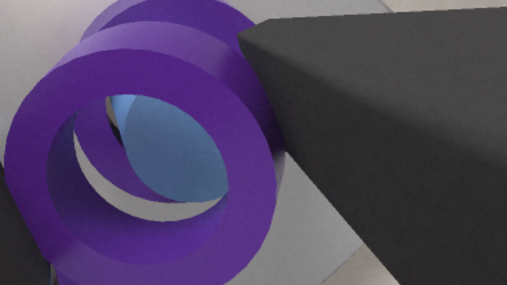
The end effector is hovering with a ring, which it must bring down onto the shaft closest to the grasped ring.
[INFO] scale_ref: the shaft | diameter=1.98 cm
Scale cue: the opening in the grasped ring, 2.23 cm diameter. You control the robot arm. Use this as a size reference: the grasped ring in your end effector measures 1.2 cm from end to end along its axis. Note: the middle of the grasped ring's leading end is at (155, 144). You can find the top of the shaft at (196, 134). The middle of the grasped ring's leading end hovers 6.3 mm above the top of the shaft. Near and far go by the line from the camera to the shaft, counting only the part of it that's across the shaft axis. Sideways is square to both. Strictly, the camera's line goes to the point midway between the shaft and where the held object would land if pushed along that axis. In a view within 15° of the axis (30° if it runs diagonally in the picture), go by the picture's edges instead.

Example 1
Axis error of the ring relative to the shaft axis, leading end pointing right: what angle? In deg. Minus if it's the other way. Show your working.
Leading end at (155, 144)
10 mm back along its center line: (139, 174)
If it were straight, that would be at (165, 166)
The difference has a component of 26.9 px left
At about 8.26 px/mm, that's 26.9 / 8.26 = 3.3 mm
Its tail end leans asin(3.3 / 10) = 19° that way, so its leading end points right
=> 19
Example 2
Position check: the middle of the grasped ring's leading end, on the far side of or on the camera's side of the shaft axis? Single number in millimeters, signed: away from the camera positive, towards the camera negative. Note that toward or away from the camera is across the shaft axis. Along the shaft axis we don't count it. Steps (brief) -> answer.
Leading end at (155, 144), shaft at (196, 134)
Gap along the axis ≈ 6.3 mm
Pushed straight on, it lands at (150, 132)
Its miss has a component of 22.1 px towards the camera
Scale that way ≈ 7.02 px/mm
Offset = 22.1 / 7.02 = 3.1 mm
=> -3.1
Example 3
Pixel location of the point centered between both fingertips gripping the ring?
(137, 147)
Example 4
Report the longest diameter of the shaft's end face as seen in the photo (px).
146
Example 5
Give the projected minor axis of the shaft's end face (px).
137
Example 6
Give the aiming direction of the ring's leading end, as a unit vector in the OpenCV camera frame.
[0.30, -0.37, 0.88]
